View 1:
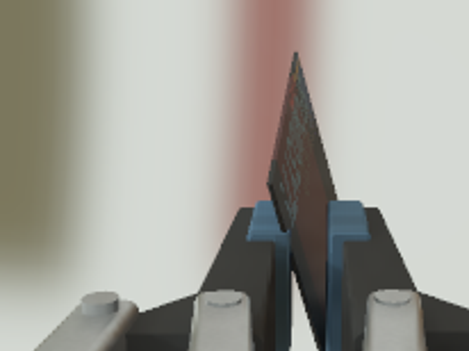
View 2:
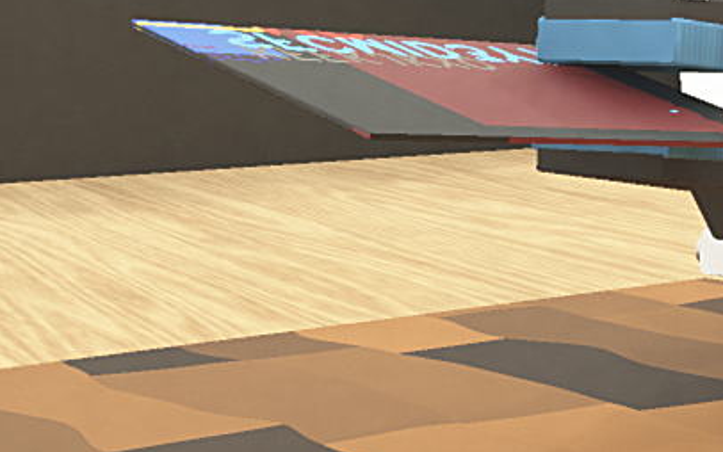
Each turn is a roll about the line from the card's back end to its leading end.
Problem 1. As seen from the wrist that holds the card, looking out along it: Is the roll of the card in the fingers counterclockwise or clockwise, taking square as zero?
counterclockwise
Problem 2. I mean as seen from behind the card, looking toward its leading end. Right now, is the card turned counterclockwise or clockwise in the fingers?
counterclockwise
